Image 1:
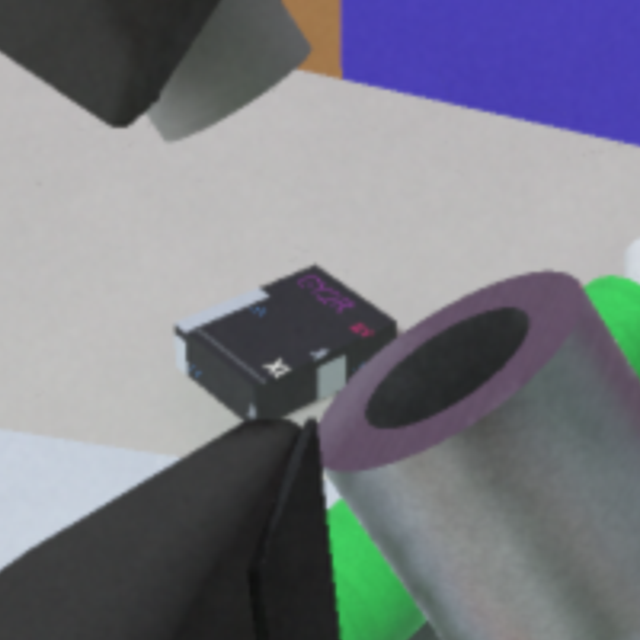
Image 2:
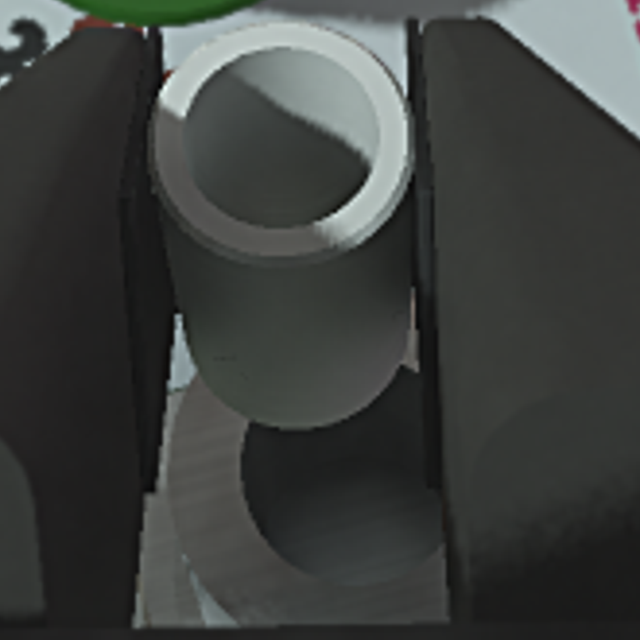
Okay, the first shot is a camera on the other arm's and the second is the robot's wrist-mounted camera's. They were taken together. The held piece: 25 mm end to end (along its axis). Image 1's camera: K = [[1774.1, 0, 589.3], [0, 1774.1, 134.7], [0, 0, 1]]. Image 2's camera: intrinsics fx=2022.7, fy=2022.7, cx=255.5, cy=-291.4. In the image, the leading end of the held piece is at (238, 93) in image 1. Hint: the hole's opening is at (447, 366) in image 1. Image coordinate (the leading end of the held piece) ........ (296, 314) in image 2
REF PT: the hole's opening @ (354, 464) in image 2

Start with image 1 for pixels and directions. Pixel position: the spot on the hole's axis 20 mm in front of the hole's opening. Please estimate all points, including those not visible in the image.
(326, 182)

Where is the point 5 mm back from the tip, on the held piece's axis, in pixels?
(204, 42)

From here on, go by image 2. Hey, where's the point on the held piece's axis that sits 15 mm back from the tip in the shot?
(287, 213)

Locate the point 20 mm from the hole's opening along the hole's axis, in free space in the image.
(347, 371)

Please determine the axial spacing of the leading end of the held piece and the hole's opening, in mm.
31

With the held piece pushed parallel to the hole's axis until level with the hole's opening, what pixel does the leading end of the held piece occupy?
(315, 467)

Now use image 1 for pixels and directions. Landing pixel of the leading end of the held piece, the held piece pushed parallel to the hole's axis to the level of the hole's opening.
(432, 386)
